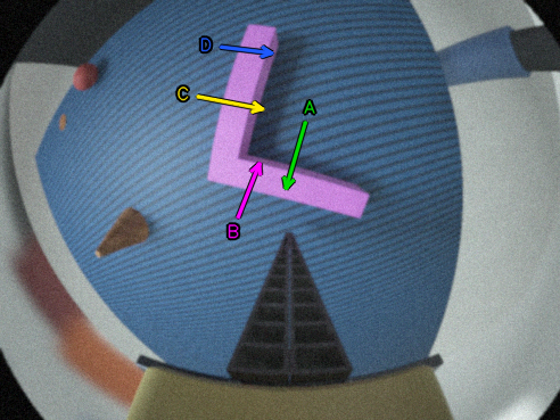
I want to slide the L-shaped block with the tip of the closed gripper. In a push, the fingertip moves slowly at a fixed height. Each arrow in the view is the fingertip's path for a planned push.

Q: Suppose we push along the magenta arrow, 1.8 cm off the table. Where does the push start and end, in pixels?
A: From [238, 217] to [259, 164]

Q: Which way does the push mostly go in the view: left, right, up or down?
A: up

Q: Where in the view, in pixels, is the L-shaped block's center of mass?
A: [269, 138]

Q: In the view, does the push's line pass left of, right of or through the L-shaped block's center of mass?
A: Through it

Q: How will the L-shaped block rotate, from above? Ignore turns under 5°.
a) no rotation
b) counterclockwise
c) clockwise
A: a
